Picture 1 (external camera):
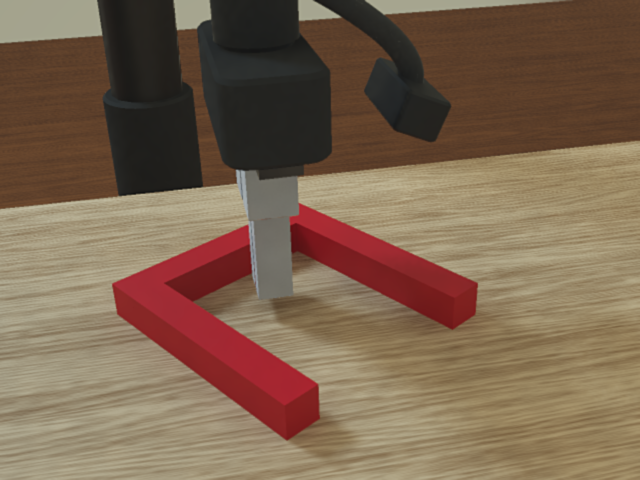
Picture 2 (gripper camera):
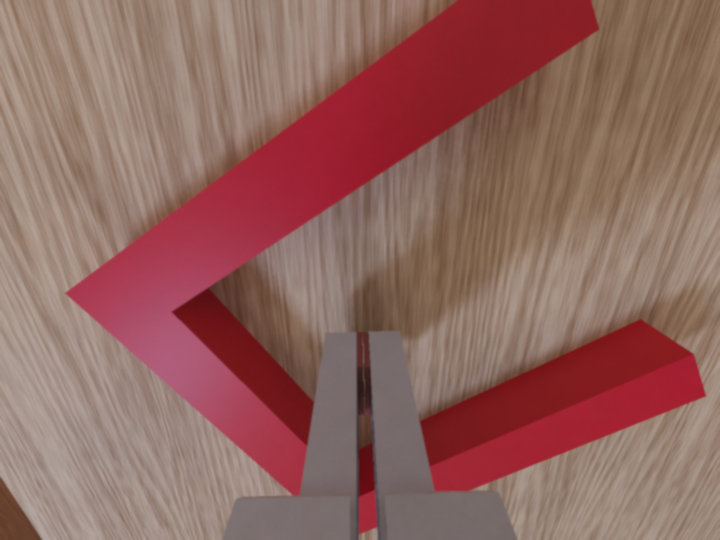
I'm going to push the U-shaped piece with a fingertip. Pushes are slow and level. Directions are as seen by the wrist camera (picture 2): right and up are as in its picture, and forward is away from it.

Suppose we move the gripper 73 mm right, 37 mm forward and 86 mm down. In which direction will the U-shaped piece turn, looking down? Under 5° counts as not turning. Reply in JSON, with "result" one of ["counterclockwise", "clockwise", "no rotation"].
{"result": "no rotation"}

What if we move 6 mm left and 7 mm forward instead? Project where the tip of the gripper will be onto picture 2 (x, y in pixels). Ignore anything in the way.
(348, 349)
